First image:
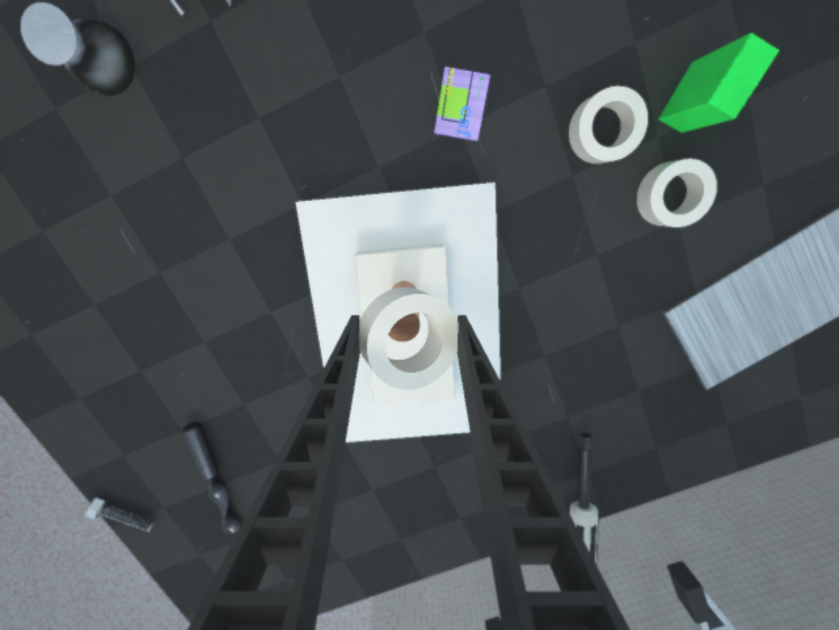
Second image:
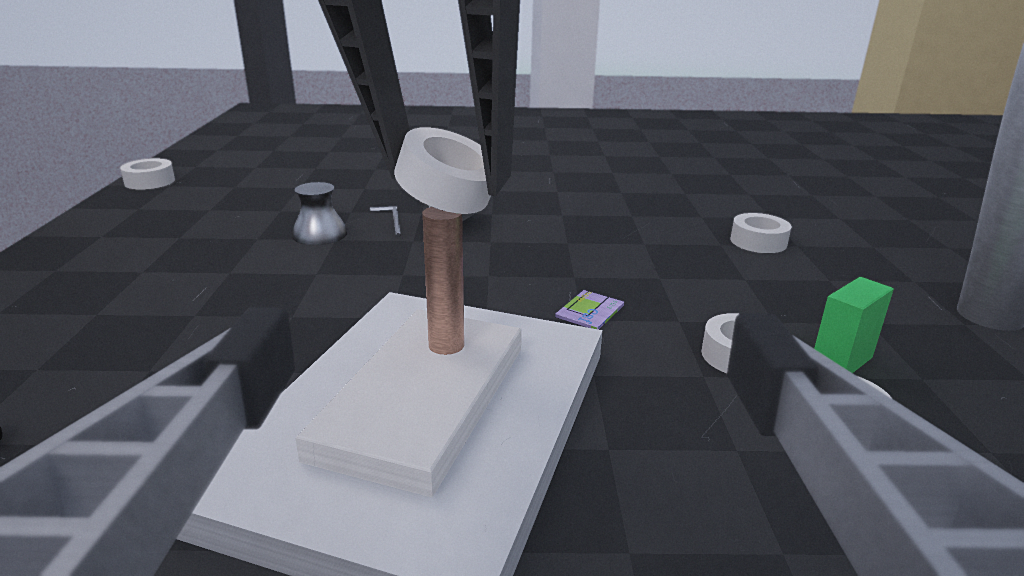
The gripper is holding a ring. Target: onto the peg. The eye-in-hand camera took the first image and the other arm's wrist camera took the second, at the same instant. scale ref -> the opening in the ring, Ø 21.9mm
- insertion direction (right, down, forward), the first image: [0.00, -0.29, 0.96]
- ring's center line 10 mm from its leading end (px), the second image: [450, 161]
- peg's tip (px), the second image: [442, 212]
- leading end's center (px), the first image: [402, 332]
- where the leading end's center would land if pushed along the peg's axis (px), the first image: [402, 324]
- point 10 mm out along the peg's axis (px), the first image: [402, 333]
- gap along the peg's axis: 10 mm

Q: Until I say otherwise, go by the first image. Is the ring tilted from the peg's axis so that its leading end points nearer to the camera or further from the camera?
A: further

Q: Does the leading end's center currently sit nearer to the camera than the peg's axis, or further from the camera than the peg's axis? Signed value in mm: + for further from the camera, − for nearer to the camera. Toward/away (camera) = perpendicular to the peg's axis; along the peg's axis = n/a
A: 0

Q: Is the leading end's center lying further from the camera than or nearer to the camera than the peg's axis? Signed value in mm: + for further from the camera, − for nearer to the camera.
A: 0
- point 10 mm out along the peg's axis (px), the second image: [441, 186]
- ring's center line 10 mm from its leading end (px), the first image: [411, 340]
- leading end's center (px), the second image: [441, 186]
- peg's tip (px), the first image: [402, 325]
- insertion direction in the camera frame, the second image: [-0.02, 0.89, 0.46]
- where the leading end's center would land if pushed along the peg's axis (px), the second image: [442, 212]

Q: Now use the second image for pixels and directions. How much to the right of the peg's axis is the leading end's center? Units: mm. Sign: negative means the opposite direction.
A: 0

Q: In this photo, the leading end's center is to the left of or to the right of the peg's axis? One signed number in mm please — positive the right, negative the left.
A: 0
